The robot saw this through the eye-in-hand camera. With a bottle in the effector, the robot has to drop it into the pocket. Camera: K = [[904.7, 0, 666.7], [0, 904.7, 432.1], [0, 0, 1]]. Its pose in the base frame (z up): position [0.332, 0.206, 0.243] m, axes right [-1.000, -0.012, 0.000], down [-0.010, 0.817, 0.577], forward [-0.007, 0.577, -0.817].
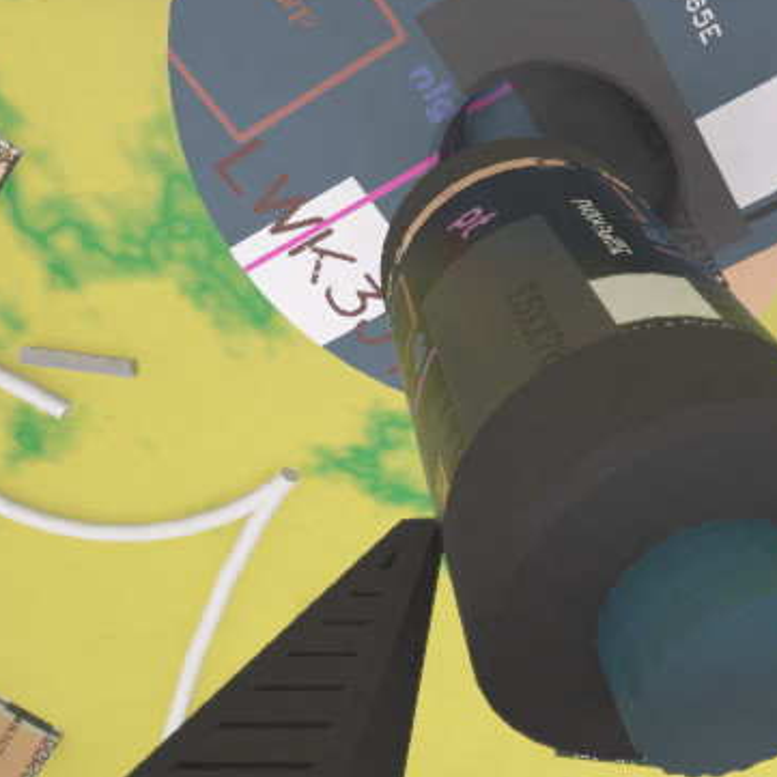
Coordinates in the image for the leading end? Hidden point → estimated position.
[519, 271]
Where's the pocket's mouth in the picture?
[557, 196]
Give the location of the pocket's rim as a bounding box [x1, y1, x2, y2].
[434, 69, 678, 305]
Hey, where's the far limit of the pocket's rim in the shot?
[527, 299]
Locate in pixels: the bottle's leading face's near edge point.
[548, 148]
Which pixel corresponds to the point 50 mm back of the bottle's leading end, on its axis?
[590, 398]
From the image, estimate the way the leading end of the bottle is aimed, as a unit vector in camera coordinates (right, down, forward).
[-0.34, -0.53, 0.77]
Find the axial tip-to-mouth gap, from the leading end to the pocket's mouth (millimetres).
40 mm
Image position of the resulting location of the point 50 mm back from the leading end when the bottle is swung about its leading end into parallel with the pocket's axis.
[475, 413]
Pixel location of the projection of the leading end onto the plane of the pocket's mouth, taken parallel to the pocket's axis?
[542, 196]
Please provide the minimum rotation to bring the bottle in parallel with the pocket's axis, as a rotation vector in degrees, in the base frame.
[-1, 20, 0]
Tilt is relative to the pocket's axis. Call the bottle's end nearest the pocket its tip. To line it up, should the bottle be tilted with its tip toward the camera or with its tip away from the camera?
Tilt it 8° with its tip toward the camera.
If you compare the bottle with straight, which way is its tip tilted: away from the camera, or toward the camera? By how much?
Away from the camera, 8 degrees
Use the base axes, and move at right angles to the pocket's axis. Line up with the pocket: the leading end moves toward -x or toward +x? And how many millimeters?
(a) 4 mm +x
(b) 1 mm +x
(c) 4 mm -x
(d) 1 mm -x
c
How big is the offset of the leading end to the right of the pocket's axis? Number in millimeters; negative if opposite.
-3
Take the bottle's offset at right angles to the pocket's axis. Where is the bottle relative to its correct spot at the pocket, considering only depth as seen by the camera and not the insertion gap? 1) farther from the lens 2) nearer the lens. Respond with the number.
1
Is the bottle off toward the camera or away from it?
away
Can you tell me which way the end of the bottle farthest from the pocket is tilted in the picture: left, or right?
Right
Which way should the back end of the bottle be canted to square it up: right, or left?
It should be canted left.
